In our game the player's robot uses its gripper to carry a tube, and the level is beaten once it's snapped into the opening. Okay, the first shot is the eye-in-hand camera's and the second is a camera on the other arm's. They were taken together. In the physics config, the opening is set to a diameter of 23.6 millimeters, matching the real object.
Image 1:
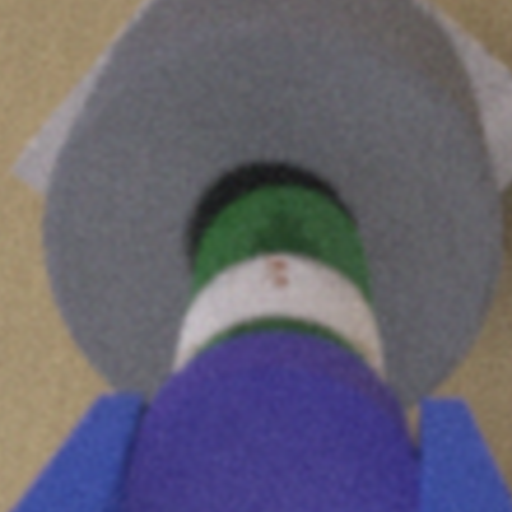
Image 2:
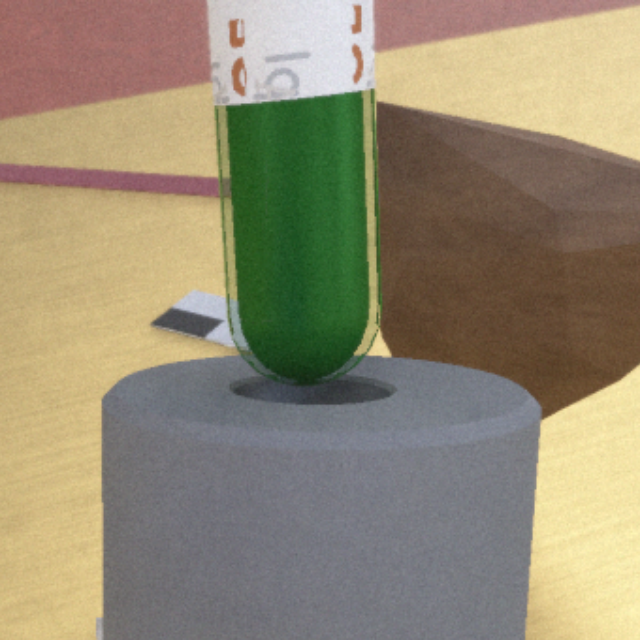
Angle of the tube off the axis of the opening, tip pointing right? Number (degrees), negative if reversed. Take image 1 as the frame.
-1

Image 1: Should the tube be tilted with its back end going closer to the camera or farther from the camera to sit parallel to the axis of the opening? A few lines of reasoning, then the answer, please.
Tip at (283, 250)
50 mm back along its center line: (279, 370)
If it were straight, that would be at (264, 401)
The difference has a component of 31.6 px closer to the camera
At about 8.12 px/mm, that's 31.6 / 8.12 = 3.9 mm
Its back end leans asin(3.9 / 50) = 4° that way, so its tip points farther from the camera
So: Farther
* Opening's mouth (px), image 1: (271, 243)
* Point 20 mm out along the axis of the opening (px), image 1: (264, 296)
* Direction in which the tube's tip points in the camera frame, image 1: [-0.04, -0.21, 0.98]
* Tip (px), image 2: (306, 383)
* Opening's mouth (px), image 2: (311, 387)
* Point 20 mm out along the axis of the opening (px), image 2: (315, 257)
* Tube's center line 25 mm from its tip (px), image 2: (299, 222)
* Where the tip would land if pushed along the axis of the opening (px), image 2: (306, 385)
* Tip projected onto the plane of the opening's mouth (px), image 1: (283, 249)
